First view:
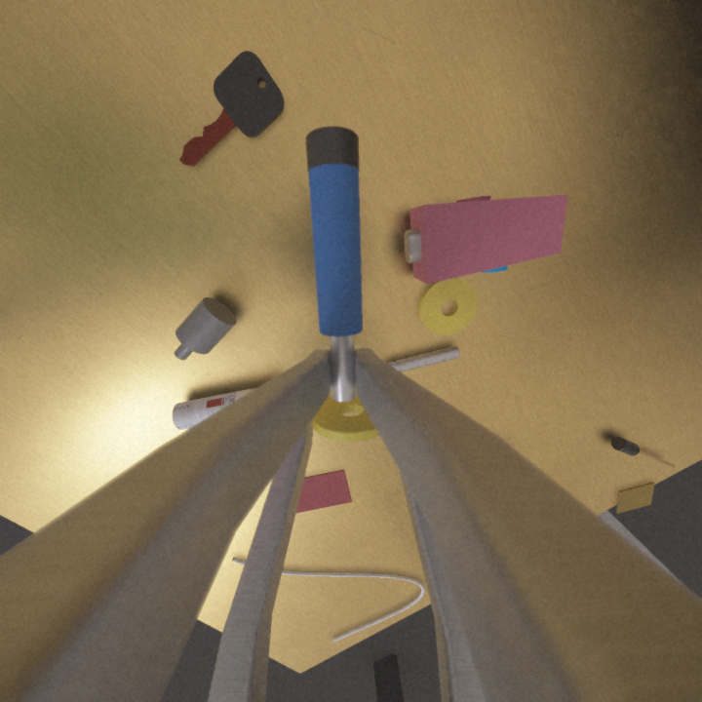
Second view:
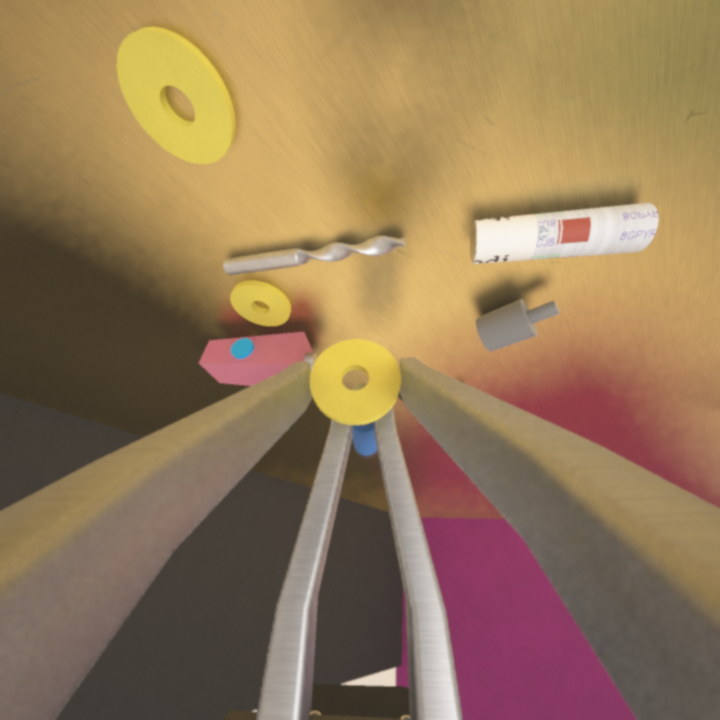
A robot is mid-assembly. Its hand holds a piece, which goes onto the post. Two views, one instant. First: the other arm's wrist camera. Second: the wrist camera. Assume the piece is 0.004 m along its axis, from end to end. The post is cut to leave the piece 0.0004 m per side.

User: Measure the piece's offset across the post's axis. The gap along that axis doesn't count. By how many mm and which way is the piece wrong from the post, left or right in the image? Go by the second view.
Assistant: 3 mm left

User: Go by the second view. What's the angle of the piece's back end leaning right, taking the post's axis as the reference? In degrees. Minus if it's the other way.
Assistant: 0

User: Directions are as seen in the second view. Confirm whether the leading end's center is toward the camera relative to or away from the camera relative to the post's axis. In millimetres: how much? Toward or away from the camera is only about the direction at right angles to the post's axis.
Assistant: Away, 3 mm

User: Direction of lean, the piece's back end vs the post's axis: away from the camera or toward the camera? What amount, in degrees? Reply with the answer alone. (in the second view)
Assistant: 0°
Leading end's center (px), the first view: (351, 409)
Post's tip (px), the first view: (344, 396)
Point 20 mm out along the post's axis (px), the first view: (346, 435)
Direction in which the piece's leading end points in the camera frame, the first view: [-0.04, -0.96, -0.29]
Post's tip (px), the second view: (362, 394)
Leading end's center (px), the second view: (355, 381)
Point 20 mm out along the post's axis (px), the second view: (361, 374)
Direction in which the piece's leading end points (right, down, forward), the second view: [0.04, 0.48, 0.88]
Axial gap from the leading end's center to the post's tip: 8 mm
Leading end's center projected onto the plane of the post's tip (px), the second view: (356, 389)
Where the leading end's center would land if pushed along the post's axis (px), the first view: (350, 393)
